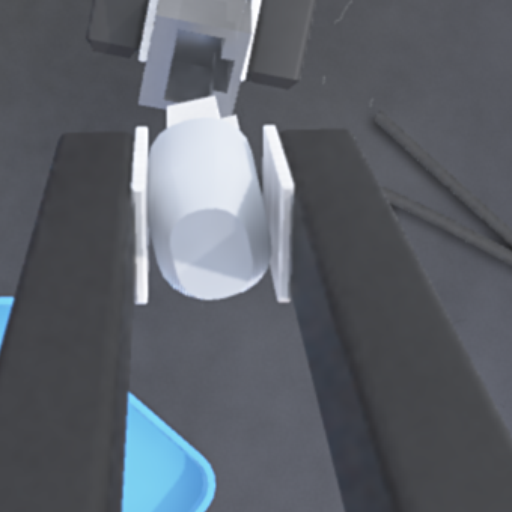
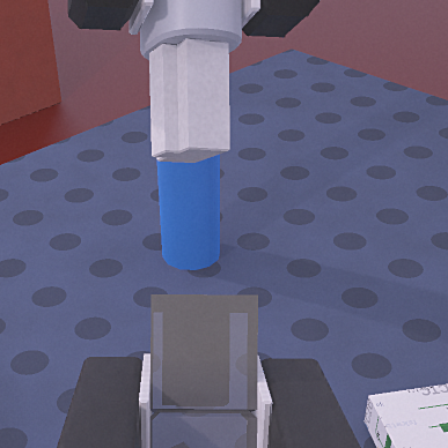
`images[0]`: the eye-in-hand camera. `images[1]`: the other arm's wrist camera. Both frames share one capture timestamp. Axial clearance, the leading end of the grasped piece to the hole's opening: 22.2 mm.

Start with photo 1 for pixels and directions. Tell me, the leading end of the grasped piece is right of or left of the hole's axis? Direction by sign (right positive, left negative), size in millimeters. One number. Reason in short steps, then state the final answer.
Tip at [200, 140], hole at [193, 69]
Gap along the axis ≈ 22.2 mm
Pushed straight in, it lands at [205, 70]
Its miss has a component of 11.4 px right
Scale that way ≈ 6.46 px/mm
Offset = 11.4 / 6.46 = 1.8 mm
=> 1.8
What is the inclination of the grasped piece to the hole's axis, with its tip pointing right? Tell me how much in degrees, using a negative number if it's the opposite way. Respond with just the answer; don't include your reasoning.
-3
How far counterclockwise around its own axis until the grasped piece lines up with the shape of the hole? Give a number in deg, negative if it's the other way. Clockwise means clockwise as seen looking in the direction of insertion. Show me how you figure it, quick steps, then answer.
Across its tip, its midline runs from [168, 147] to [231, 133]
Matched to the hole, that would run from [168, 134] to [231, 146]
So it's rolled about 24° counterclockwise
=> -24
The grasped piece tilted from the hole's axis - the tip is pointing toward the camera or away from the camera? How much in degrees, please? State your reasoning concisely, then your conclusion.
Tip at [200, 140]
30 mm back along its center line: [209, 229]
If it were straight, that would be at [190, 270]
The difference has a component of 39.6 px toward the camera
At about 7.36 px/mm, that's 39.6 / 7.36 = 5.4 mm
Its tail end leans asin(5.4 / 30) = 10° that way, so its tip points away from the camera
=> Away, 10°
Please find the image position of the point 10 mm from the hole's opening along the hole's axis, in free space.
[191, 99]
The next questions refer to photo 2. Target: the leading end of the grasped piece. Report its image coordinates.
[192, 156]
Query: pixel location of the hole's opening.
[202, 304]
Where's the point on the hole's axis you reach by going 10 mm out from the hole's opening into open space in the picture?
[203, 237]
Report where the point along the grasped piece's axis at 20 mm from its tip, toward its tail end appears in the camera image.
[189, 14]
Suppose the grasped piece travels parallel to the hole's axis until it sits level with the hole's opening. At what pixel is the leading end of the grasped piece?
[190, 303]
